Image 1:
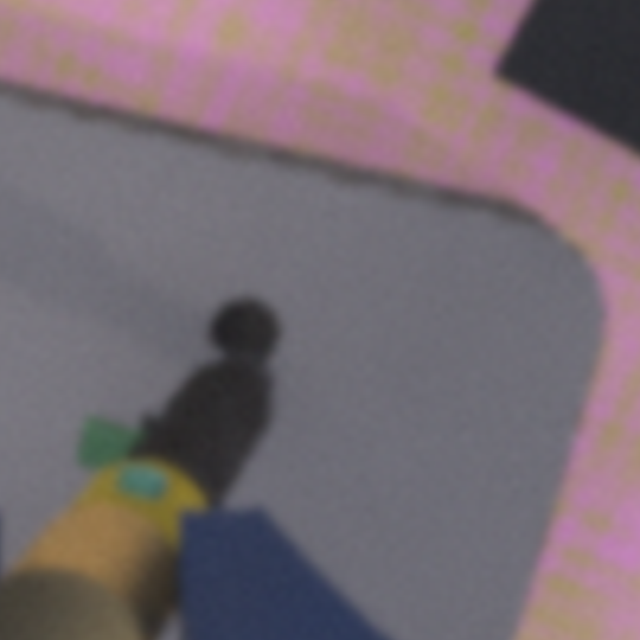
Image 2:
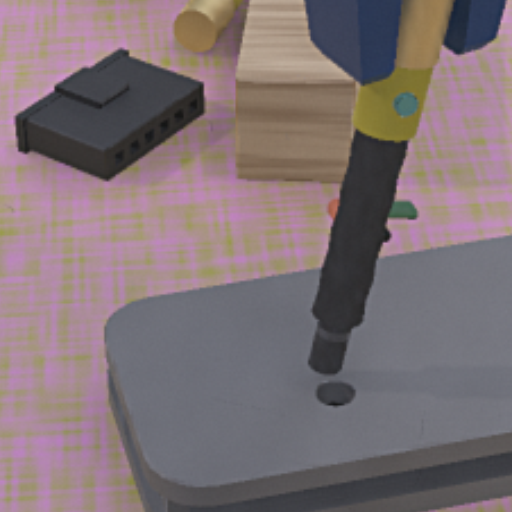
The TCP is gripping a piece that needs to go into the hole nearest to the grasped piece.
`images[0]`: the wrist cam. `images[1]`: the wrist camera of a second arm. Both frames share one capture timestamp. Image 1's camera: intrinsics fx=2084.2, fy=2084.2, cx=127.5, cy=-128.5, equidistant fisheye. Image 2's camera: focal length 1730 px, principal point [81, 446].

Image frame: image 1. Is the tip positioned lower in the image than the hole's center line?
Yes
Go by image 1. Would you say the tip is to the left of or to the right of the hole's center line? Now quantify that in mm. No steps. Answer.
0 mm
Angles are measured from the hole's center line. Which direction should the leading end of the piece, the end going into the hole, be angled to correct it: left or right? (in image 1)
left
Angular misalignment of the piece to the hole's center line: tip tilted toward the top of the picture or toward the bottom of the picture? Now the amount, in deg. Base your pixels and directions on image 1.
Up, 1 deg
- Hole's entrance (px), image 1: [244, 332]
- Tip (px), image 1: [244, 379]
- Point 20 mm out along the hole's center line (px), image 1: [259, 396]
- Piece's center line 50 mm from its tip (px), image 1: [87, 603]
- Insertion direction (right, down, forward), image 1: [0.00, 0.00, 1.00]
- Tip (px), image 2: [324, 366]
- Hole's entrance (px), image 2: [335, 392]
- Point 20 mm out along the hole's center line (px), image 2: [339, 274]
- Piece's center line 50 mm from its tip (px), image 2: [410, 21]
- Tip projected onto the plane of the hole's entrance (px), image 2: [324, 379]
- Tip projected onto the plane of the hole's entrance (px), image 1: [242, 371]
